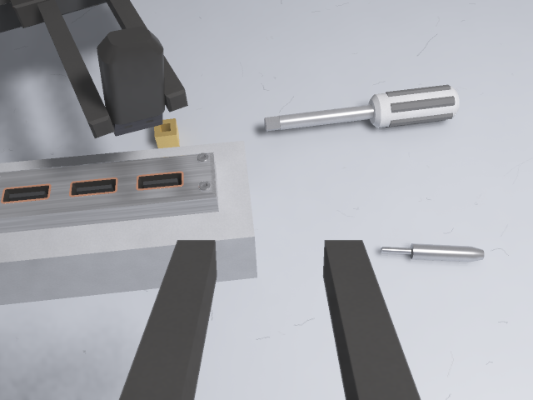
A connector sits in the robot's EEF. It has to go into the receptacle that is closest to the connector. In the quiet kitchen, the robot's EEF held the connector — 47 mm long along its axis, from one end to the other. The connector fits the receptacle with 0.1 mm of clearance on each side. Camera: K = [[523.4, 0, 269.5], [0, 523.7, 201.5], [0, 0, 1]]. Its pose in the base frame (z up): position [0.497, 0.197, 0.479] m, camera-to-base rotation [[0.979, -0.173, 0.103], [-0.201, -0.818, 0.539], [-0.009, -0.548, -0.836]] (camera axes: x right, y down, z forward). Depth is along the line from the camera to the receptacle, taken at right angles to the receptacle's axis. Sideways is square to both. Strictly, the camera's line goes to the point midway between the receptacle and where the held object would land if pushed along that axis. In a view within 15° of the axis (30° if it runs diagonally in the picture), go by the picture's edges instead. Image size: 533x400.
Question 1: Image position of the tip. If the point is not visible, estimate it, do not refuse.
(136, 124)
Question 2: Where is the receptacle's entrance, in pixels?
(160, 180)
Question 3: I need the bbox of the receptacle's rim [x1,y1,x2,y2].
[138, 172, 181, 189]
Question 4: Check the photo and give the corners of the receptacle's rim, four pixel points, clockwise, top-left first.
(138, 176), (181, 172), (181, 184), (138, 189)
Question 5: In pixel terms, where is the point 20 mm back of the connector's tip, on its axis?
(134, 91)
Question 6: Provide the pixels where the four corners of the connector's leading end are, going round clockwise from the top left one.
(110, 124), (157, 113), (163, 124), (115, 136)
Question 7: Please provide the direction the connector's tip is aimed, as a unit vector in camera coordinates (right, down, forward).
[-0.15, 0.57, 0.81]
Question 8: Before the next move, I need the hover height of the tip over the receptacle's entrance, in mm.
41.9 mm
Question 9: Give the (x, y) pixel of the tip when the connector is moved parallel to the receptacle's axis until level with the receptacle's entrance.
(155, 180)
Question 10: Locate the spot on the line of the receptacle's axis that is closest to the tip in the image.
(142, 125)
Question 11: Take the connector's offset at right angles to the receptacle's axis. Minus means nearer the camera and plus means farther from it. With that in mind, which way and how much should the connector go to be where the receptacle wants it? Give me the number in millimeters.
-1.3 mm
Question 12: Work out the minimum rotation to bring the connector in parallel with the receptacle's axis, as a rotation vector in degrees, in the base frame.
[0, -9, 0]
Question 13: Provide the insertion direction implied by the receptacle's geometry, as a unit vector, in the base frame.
[0.00, 0.00, -1.00]
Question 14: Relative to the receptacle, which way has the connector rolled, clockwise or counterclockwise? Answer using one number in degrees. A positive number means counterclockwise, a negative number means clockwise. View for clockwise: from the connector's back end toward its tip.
21
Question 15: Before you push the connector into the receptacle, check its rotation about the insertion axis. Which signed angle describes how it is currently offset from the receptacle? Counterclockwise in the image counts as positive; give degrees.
+21°
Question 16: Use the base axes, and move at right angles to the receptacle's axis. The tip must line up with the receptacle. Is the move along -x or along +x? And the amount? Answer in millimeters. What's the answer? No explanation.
+x, 2.4 mm
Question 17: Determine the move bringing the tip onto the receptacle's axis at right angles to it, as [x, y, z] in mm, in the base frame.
[2.4, -0.9, 0.0]
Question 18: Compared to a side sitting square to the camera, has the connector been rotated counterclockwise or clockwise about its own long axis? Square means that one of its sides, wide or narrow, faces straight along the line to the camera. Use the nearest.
Counterclockwise
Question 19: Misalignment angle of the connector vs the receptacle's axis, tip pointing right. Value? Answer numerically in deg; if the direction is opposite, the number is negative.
-9
